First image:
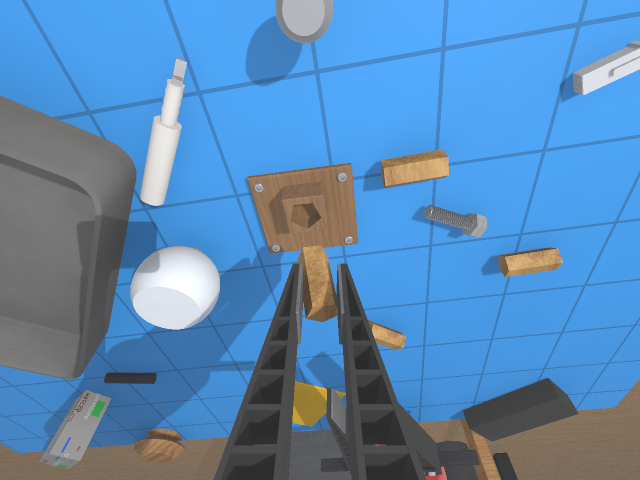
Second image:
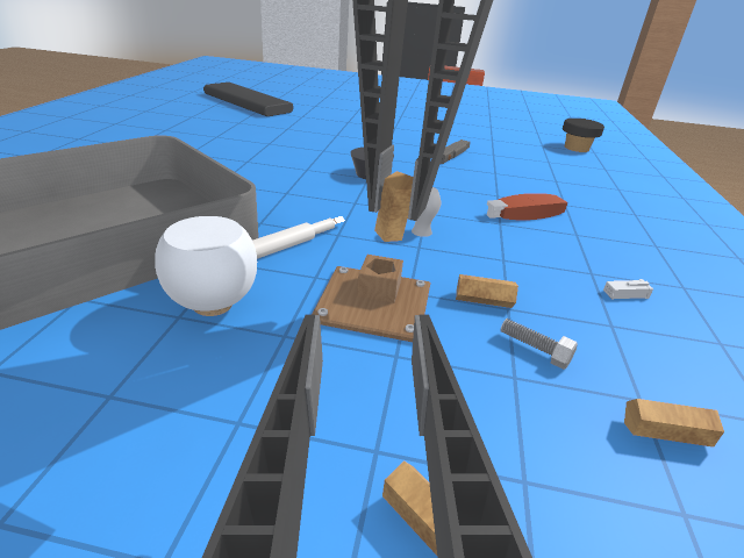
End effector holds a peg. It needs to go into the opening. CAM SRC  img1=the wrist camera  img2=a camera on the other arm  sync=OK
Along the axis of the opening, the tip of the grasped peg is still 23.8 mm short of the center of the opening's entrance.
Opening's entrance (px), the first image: (305, 215)
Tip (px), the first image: (312, 254)
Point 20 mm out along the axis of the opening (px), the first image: (303, 239)
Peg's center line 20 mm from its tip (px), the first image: (319, 290)
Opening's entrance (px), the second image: (381, 266)
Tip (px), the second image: (389, 232)
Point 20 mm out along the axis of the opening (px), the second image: (384, 232)
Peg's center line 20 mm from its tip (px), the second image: (397, 200)
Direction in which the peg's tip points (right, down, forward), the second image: [-0.14, 0.68, 0.72]
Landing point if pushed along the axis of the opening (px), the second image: (385, 273)
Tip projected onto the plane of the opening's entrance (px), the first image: (313, 225)

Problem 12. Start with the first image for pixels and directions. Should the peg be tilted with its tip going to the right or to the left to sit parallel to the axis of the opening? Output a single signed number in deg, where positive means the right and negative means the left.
+9

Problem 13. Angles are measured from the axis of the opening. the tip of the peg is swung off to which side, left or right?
left

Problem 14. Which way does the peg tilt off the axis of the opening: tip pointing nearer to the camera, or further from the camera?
Nearer

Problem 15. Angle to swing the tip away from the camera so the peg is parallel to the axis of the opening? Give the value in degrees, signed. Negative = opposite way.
+11

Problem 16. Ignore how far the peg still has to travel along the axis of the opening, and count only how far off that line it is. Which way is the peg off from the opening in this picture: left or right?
right

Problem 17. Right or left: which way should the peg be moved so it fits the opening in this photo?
left

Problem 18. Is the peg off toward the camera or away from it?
away

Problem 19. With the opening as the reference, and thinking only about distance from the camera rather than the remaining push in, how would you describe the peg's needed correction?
Closer to the camera

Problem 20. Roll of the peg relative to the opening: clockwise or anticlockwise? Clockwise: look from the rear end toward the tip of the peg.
Clockwise

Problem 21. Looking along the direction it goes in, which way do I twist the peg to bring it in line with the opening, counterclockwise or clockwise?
Twist it 8° counterclockwise.

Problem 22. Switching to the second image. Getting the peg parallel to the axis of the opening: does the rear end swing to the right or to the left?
Left

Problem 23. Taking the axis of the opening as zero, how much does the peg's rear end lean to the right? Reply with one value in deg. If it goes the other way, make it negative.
+5
